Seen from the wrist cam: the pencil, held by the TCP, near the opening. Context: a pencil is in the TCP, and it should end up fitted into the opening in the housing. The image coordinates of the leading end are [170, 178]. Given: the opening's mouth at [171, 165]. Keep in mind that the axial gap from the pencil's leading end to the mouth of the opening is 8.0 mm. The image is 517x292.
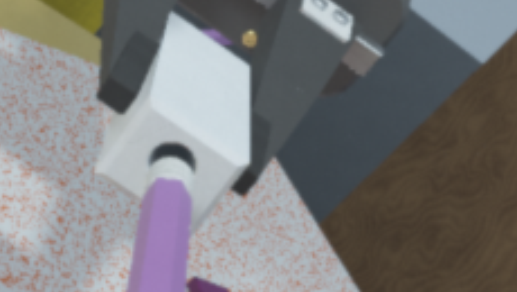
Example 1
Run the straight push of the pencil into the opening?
Yes. It's lined up and straight, so push it straight in.
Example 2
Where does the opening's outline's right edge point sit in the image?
[195, 169]
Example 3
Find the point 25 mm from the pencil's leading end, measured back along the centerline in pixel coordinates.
[164, 223]
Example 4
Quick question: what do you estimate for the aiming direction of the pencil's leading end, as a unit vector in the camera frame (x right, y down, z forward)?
[0.02, -0.40, 0.92]
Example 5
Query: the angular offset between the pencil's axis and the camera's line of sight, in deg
21°
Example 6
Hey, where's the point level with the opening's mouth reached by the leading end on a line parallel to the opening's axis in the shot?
[172, 166]
